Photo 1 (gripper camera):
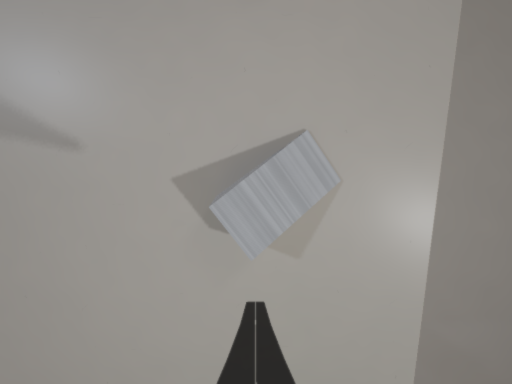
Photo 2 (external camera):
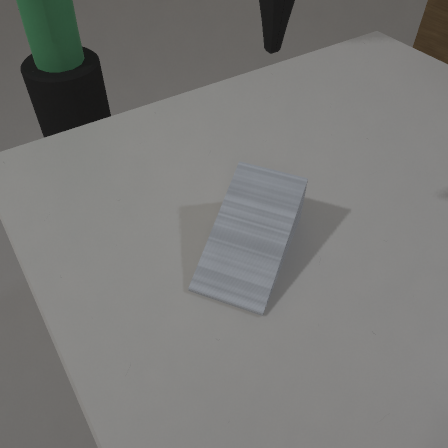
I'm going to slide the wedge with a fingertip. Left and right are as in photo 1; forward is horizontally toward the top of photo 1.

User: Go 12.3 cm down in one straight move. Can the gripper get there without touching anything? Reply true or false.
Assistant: false
